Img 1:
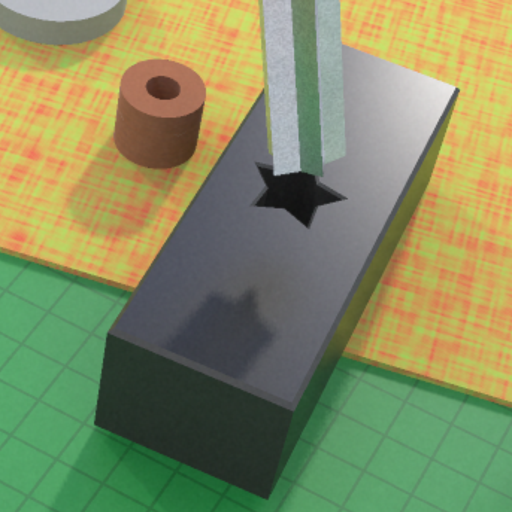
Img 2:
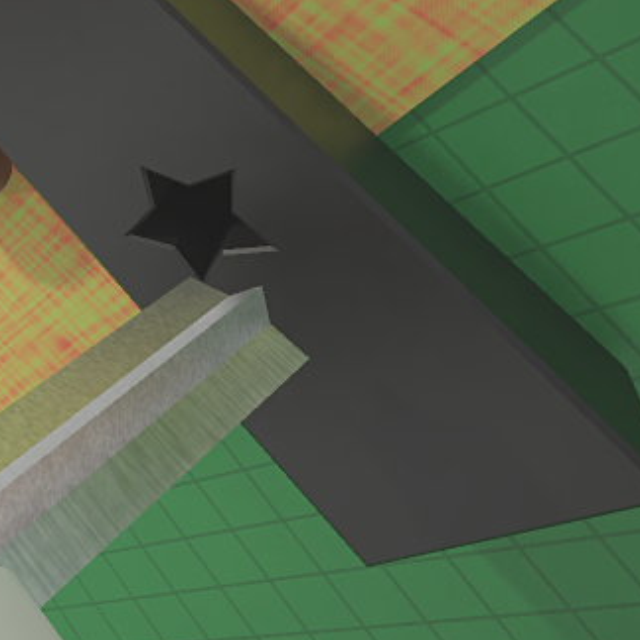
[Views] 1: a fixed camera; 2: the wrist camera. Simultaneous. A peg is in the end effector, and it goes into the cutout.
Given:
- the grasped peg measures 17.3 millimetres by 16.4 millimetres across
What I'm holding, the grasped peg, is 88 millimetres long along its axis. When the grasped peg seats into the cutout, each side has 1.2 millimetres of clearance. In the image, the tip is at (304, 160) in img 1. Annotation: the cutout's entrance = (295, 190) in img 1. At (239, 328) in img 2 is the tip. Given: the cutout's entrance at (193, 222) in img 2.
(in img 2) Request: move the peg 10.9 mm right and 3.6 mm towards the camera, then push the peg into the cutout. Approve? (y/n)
No. That move goes the wrong way. Swing the peg's tail end 18° right and 10° towards the camera, pivoting on its tip. Turn it 10° clockwise, as seen from its tail end. Move the peg 10.9 mm left and 3.6 mm towards the camera. Then slide it straight in.
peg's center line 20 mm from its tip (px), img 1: (300, 77)
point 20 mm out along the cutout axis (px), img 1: (311, 127)
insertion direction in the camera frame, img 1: [-0.12, 0.63, 0.77]
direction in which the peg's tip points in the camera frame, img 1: [0.09, 0.82, 0.56]
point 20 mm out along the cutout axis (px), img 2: (168, 271)
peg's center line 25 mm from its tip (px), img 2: (138, 410)
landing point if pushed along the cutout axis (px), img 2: (257, 268)
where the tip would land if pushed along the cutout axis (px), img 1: (288, 224)
